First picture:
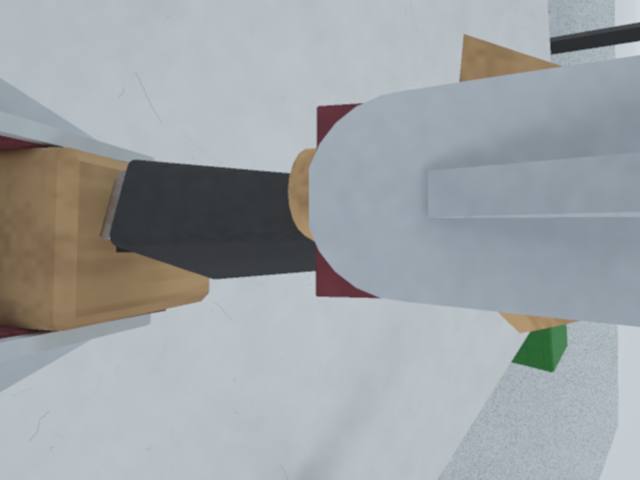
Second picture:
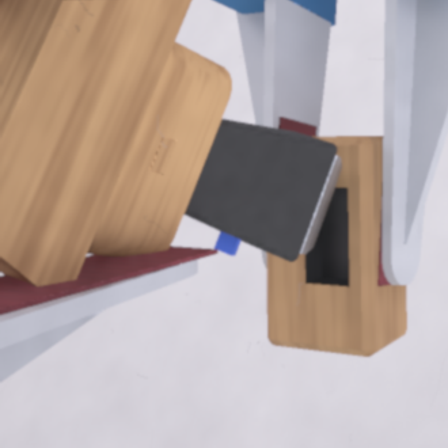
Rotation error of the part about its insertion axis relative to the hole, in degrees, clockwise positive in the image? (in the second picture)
+15
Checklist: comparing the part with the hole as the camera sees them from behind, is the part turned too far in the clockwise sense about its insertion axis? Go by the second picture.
Yes
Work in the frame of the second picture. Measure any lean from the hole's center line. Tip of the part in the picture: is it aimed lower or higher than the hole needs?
lower
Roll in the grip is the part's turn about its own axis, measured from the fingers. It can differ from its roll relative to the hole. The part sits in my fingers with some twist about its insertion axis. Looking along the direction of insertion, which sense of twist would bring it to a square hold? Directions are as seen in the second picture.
Counterclockwise
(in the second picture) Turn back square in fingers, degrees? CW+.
-15°
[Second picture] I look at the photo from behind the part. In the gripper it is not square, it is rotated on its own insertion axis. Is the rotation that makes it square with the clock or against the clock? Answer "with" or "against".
against
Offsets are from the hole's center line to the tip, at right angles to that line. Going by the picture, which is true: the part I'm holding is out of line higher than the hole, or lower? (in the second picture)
higher
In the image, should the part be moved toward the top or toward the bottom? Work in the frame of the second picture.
Bottom
